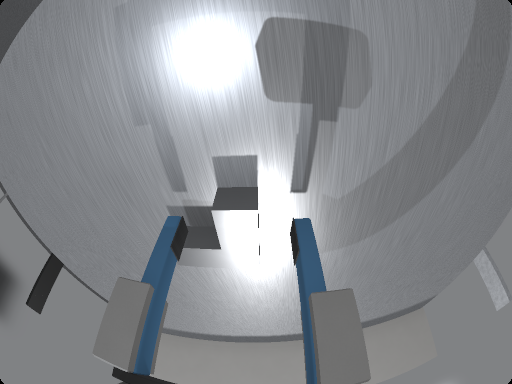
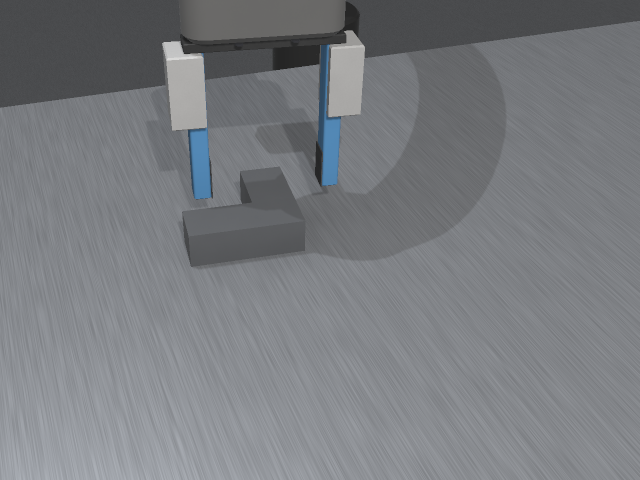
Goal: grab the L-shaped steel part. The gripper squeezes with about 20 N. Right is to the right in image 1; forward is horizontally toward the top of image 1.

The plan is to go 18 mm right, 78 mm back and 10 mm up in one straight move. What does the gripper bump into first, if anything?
The L-shaped steel part
